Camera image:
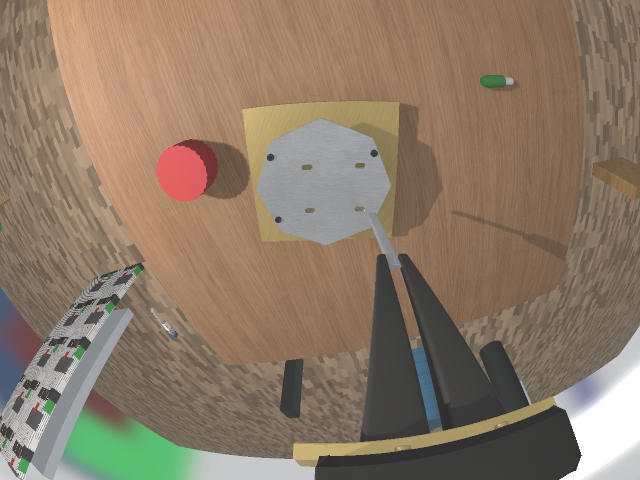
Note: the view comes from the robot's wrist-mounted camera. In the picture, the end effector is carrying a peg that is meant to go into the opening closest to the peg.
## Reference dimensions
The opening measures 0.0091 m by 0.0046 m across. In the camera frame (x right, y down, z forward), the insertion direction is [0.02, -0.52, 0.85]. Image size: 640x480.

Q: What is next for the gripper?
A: Tilt the peg's rear end 3 degrees left, pivoting on its leading end. Move the peg 8 mm left and 4 mm away from the camera. Then guide it straight in.
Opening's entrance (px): (359, 209)
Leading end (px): (371, 214)
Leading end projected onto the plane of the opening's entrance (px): (367, 202)
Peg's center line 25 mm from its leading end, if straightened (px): (376, 229)
